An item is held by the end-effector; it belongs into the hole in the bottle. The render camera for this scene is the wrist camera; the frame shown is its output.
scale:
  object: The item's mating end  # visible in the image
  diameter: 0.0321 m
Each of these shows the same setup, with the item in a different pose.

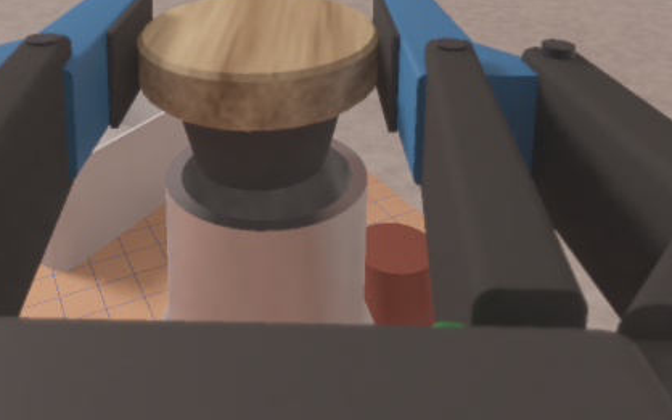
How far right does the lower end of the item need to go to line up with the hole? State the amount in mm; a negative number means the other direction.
1.0

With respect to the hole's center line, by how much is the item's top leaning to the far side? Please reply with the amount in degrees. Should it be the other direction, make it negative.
-2.0

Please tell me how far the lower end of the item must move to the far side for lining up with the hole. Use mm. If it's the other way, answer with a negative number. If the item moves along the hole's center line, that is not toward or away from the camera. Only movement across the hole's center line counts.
-1.8

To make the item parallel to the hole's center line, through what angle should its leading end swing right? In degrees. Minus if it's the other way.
-1.1

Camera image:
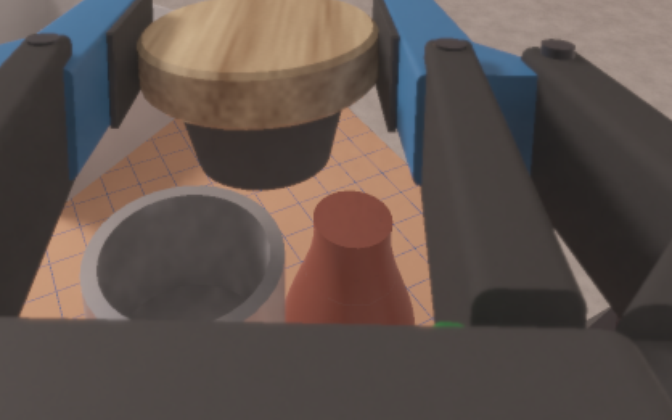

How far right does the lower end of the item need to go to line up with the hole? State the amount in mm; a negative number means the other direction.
-16.3

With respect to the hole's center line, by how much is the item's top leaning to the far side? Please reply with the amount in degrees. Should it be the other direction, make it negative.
7.9

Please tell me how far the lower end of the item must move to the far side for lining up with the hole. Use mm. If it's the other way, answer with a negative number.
-6.3

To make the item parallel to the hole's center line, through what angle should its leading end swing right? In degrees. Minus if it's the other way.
-1.9

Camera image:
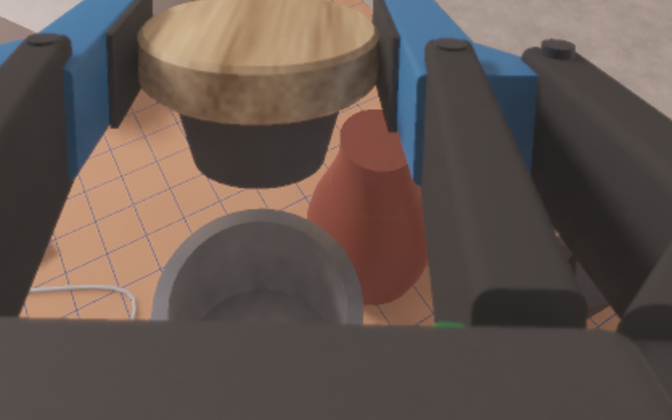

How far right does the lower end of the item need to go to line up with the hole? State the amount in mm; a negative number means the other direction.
-1.5

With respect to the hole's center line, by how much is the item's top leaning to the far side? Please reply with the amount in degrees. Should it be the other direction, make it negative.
23.0

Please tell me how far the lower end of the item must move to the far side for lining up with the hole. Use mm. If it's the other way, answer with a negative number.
-19.4

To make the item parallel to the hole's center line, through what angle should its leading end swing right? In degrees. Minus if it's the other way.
2.1

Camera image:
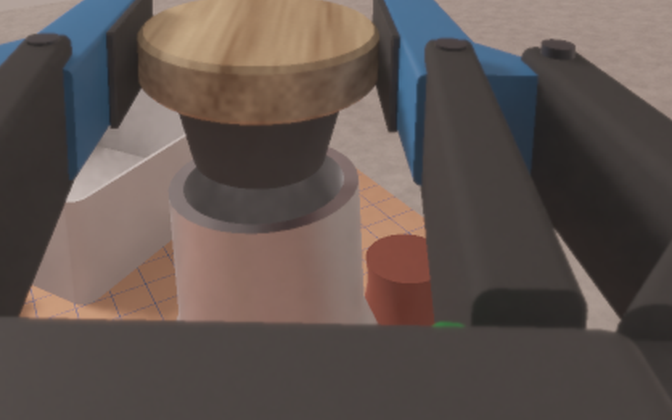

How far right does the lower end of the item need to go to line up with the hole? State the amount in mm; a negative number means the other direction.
0.5

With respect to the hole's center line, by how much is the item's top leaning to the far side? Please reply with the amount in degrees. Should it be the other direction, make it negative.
-2.3

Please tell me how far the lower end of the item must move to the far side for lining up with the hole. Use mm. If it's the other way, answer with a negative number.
6.3

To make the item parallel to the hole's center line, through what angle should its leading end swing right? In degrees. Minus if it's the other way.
3.5

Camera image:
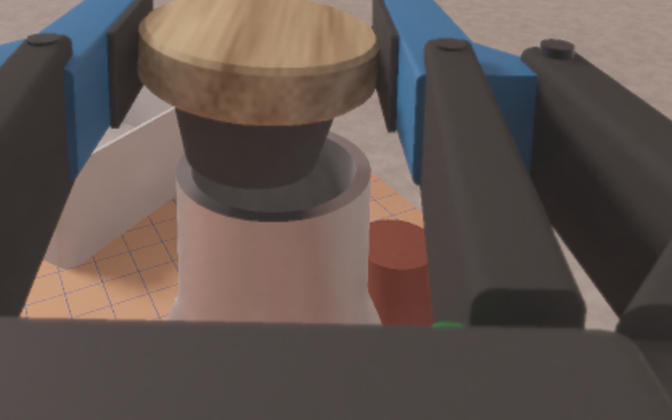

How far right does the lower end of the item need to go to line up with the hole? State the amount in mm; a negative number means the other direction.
4.4

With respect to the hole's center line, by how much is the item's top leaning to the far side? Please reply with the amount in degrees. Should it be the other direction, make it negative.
-0.3

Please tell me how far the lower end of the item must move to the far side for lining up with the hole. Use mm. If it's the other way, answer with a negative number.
3.5

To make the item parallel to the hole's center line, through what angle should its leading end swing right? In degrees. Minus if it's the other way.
4.3

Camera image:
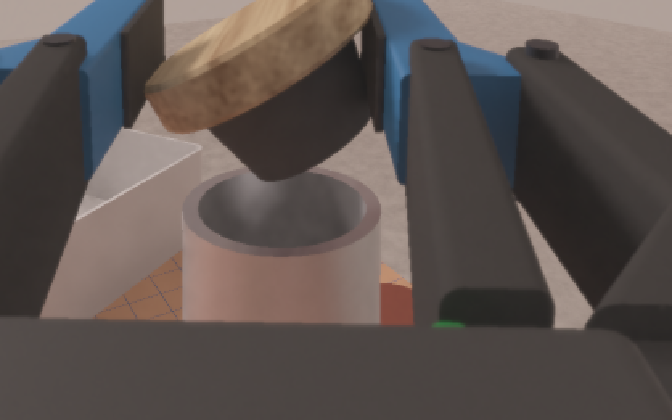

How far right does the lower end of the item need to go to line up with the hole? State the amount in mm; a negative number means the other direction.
-6.3

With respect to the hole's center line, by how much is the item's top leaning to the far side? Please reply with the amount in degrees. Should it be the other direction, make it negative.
0.0

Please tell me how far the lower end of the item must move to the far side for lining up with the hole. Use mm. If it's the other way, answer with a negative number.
3.3

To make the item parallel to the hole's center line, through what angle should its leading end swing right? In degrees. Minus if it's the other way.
-30.4

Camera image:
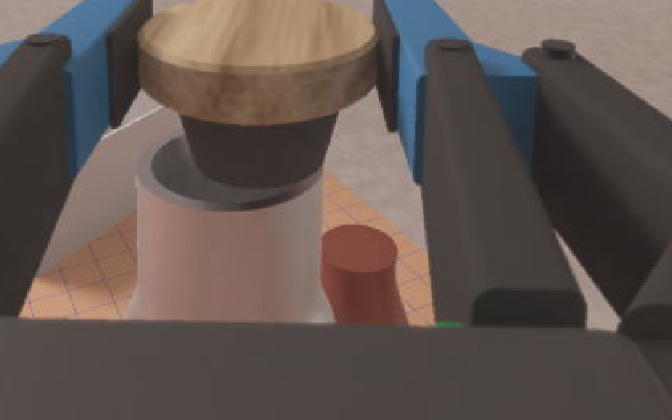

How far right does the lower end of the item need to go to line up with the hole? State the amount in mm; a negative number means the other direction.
-5.7

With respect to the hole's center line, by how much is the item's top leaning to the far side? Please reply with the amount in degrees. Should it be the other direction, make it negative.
-1.2

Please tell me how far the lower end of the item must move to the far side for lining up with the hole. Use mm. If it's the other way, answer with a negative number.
9.5

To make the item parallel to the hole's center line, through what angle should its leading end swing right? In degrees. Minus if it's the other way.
-1.0

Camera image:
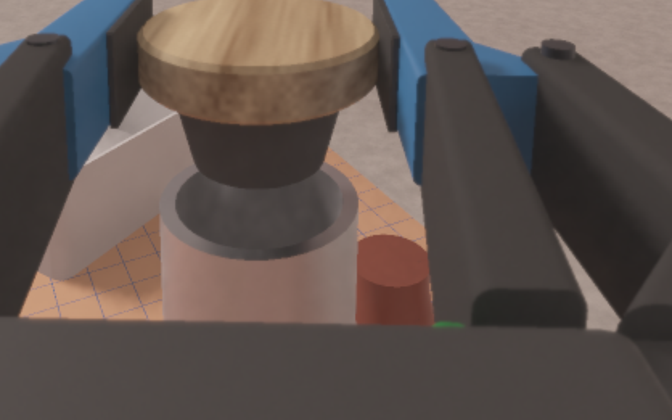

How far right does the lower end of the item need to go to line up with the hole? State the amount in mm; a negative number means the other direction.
0.0

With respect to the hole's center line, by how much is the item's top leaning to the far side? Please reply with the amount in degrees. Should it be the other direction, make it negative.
0.0

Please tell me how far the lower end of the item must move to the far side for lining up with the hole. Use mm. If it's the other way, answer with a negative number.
0.0

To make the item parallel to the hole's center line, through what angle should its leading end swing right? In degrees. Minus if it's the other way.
0.0
